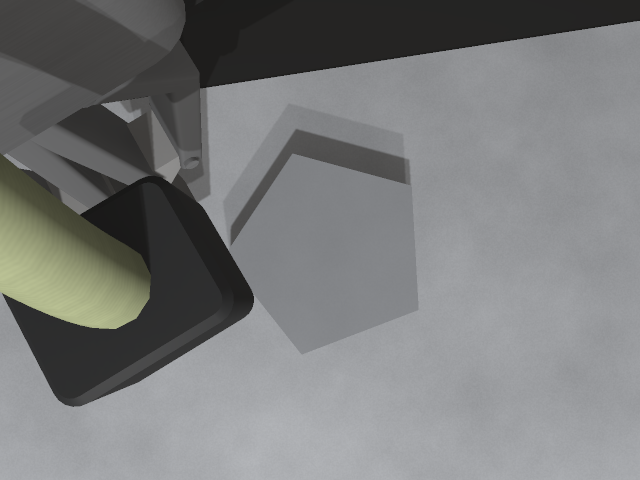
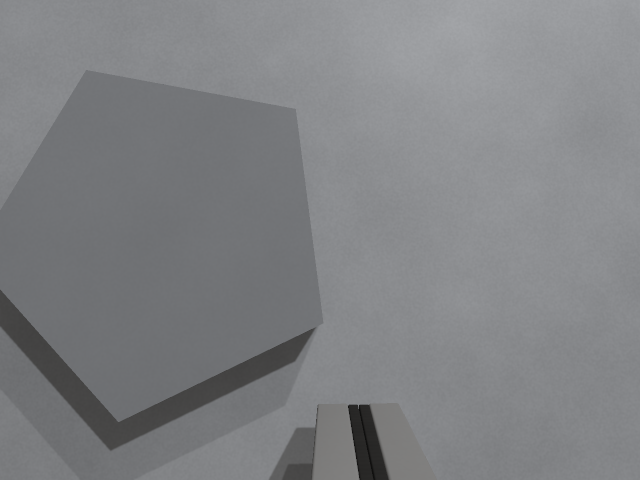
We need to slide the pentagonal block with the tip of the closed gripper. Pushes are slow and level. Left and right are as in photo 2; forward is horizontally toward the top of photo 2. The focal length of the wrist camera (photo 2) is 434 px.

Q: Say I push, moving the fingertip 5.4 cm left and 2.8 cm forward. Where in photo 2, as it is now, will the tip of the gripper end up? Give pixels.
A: (135, 322)

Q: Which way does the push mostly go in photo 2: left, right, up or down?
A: left

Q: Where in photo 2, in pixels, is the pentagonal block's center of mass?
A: (169, 235)

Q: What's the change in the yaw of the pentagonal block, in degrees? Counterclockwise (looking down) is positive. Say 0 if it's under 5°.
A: -26
